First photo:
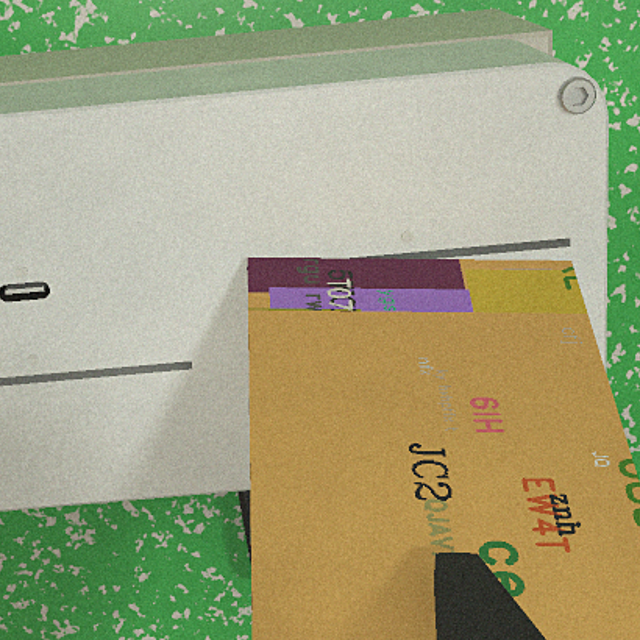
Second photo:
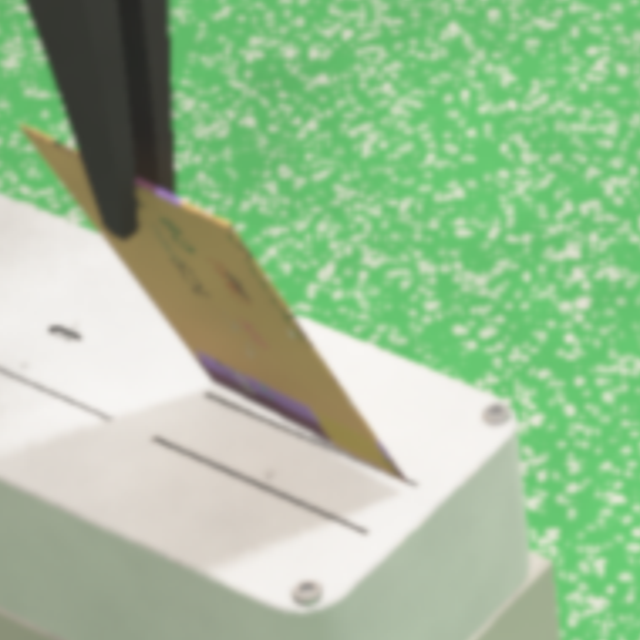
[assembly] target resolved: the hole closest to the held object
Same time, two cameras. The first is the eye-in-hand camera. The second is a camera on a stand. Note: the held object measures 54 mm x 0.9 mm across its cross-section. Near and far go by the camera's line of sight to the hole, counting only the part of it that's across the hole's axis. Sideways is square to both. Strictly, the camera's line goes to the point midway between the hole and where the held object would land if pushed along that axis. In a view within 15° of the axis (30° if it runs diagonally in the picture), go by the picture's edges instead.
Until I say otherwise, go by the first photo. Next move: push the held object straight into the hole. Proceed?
No. Swing the held object's back end 12° right and 17° to the near side, pivoting on its leading end. Twist it 5° counterclockwise, as seen from its back end. Then guide it straight in.
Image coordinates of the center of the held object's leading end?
(408, 260)
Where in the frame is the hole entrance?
(408, 257)
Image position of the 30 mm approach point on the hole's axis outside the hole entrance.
(436, 304)
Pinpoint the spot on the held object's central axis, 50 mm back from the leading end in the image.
(440, 461)
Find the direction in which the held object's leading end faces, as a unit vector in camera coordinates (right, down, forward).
[0.02, -0.66, 0.75]
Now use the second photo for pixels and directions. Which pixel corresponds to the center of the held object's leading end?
(307, 429)
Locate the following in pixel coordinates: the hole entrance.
(309, 439)
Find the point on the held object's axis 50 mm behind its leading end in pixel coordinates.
(205, 288)
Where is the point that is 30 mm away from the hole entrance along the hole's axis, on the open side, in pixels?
(291, 322)
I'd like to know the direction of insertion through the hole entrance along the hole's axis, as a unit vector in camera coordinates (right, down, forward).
[0.02, 0.79, 0.61]
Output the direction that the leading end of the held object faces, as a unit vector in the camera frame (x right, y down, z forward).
[0.25, 0.57, 0.78]
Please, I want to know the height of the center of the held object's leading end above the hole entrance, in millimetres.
2 mm
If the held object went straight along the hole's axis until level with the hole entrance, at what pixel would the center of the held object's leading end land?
(308, 438)
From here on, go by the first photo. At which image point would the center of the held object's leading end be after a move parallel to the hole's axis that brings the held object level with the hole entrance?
(406, 257)
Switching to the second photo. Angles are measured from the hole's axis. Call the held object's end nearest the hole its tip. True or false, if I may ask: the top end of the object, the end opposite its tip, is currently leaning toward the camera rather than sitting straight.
True
